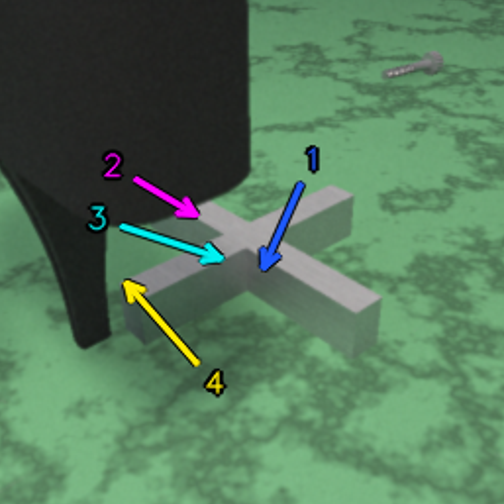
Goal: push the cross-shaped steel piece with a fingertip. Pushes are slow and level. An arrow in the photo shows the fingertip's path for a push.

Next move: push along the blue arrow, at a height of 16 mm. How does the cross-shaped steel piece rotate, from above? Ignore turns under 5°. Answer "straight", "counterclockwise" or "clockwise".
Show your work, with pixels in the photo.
The push goes from (300, 184) to (264, 267).
In the photo, it goes mostly down.
The center of mass is at (248, 256). Projected to the push's height, it's at (248, 249).
The push's line passes right of the center of mass.
Pushing down, right of the center of mass, turns it clockwise.
Answer: clockwise
